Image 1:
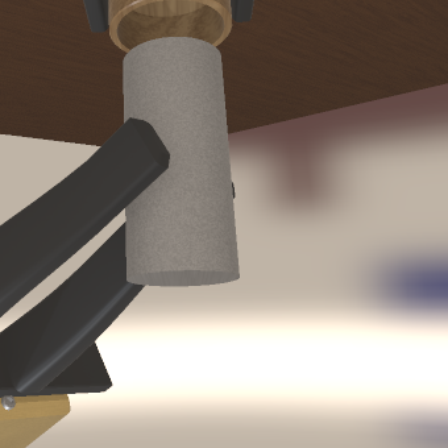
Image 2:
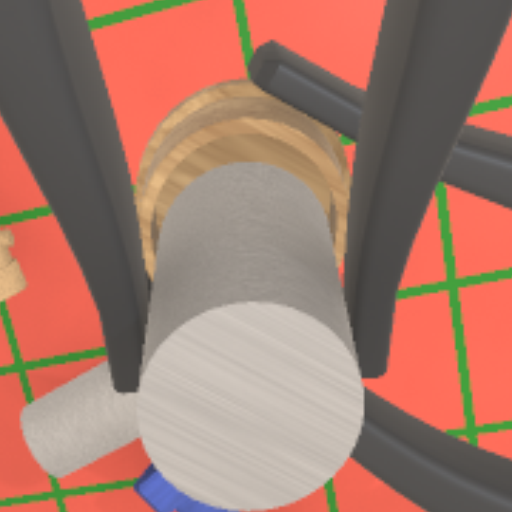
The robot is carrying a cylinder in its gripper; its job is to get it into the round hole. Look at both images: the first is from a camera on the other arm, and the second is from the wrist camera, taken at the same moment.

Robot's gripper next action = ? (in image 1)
It's lined up and straight, so guide it straight in.
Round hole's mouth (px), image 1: (170, 30)
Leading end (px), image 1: (171, 62)
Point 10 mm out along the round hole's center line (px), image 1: (171, 61)
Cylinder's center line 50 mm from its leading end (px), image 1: (180, 238)
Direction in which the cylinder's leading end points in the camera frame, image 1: [-0.01, -0.93, 0.36]
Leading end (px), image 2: (243, 250)
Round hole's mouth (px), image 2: (243, 230)
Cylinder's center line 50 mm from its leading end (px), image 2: (248, 378)
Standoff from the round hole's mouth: 10.3 mm
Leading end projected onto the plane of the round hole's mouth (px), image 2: (243, 230)
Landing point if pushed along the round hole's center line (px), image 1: (170, 30)
